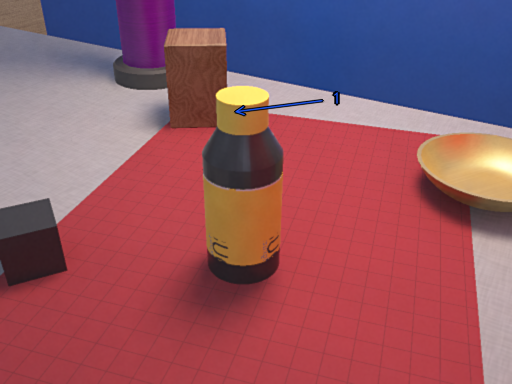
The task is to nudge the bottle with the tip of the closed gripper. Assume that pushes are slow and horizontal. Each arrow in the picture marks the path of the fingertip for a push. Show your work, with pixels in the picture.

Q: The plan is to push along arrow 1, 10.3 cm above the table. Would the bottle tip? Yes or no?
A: Center of mass: [243, 196]
Path: [322, 100] to [236, 111]
The push is 10.3 cm up, and the edge of the base is 2.3 cm past the center of mass.
Tipping takes table friction over about 0.2, and most tables have more.
Answer: Yes
